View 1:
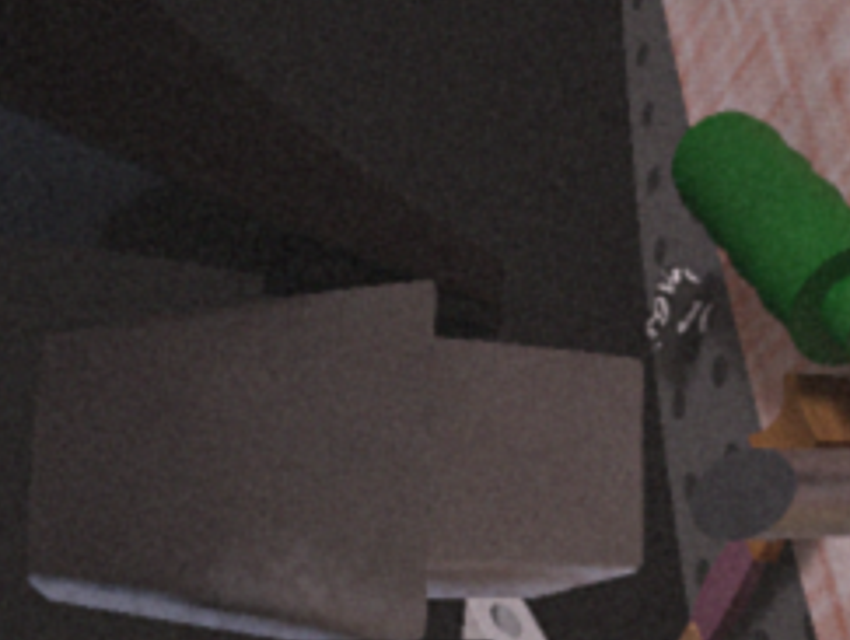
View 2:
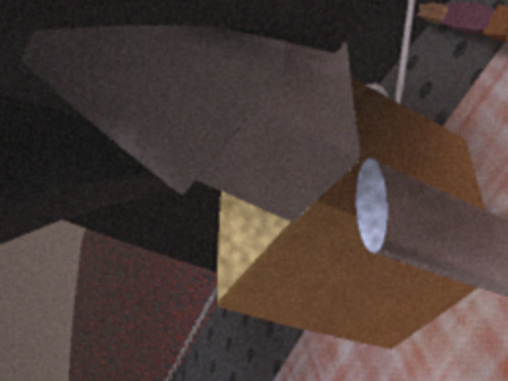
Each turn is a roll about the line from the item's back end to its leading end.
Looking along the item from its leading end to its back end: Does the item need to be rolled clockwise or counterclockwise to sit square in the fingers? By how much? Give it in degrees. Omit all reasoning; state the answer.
Counterclockwise, 2 degrees

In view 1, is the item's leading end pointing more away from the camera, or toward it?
Away
